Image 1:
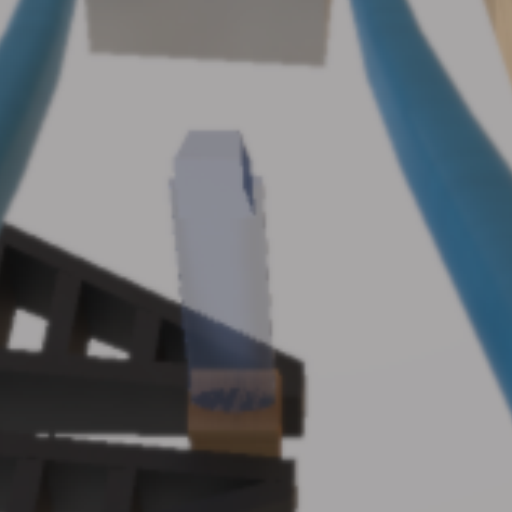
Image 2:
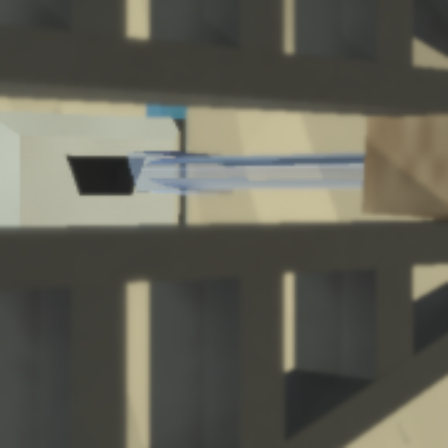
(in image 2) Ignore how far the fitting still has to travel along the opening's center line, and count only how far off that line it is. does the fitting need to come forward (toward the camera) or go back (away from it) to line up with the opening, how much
back, 1 mm
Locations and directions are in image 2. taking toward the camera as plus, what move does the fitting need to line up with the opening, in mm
-1 mm
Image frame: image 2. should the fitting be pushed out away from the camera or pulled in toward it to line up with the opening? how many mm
pushed out away from the camera, 1 mm
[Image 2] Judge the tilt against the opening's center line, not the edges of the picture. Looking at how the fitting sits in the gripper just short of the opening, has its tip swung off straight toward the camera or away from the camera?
Its tip has swung 2° toward the camera.
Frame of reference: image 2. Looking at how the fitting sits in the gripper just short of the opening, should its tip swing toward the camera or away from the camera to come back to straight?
Its tip should swing 2° away from the camera.
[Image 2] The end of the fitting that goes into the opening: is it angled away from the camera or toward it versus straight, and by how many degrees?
Toward the camera, 2°
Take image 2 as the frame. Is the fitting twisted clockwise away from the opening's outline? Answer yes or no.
Yes
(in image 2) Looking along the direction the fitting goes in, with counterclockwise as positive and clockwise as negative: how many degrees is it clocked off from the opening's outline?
-4°
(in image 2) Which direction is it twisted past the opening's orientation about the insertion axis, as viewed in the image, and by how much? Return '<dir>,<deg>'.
clockwise,4
